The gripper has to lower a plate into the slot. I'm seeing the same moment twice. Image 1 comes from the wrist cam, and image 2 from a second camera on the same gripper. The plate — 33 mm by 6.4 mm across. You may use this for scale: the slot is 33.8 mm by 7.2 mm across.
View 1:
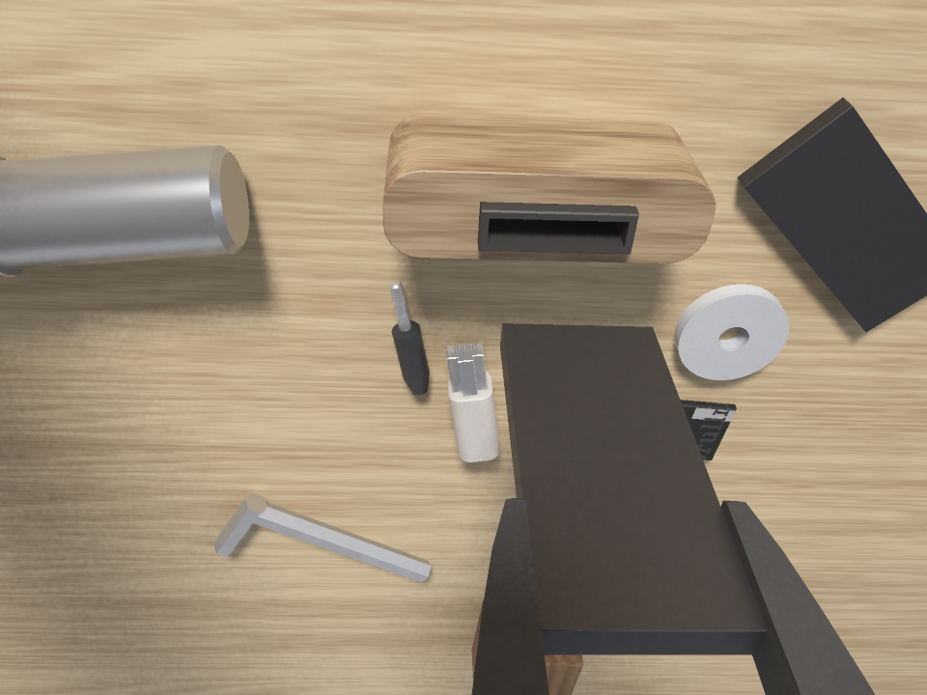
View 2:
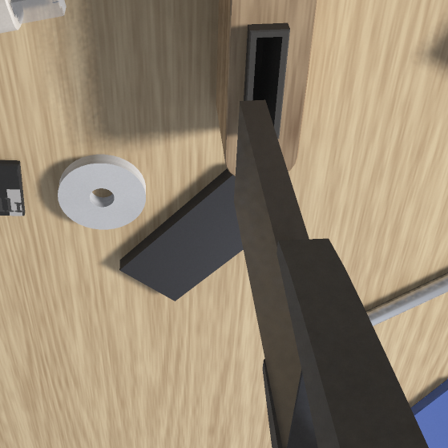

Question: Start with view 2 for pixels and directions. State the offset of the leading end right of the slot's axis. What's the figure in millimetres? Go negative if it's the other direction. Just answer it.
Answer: -8.7
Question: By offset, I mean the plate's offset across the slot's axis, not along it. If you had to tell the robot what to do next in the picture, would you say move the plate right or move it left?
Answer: I'd say move it right.
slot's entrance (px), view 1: [557, 233]
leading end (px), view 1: [575, 336]
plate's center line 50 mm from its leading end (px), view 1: [618, 513]
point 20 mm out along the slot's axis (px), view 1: [568, 279]
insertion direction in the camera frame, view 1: [-0.03, -0.63, 0.78]
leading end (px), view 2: [248, 153]
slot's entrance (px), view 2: [265, 88]
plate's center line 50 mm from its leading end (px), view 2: [285, 302]
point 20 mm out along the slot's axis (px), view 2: [276, 127]
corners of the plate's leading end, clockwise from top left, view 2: [239, 100], [265, 99], [256, 199], [233, 200]
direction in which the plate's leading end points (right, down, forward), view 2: [-0.04, -0.62, 0.78]
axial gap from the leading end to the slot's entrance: 29.4 mm
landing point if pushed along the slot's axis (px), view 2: [236, 93]
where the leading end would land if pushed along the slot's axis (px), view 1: [559, 263]
